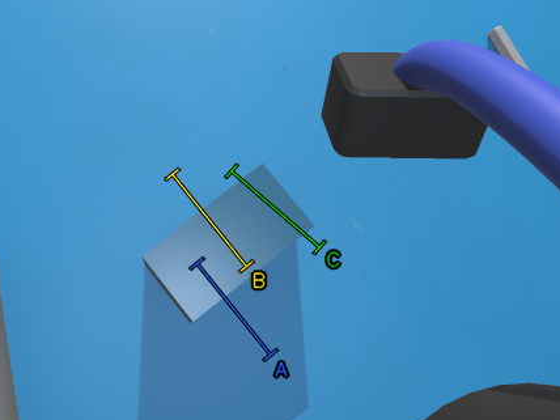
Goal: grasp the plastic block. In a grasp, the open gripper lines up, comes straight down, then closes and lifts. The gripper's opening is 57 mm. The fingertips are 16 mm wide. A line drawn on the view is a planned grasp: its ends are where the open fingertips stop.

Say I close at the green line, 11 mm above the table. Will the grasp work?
Yes.
